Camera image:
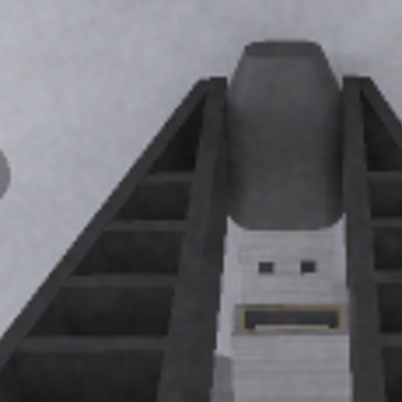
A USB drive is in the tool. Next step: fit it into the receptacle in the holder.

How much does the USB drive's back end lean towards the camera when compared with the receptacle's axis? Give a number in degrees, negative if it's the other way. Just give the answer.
0
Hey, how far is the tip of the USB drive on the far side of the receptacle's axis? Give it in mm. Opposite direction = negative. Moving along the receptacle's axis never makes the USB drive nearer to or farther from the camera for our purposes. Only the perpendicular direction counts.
-2.9
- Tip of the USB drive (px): [288, 296]
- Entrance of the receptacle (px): [291, 319]
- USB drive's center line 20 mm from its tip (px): [285, 158]
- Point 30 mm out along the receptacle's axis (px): [287, 114]
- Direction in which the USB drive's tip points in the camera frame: [0.01, 0.91, 0.42]
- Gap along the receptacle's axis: 5.3 mm
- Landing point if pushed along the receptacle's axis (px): [289, 331]
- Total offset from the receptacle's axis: 2.9 mm
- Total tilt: 0°
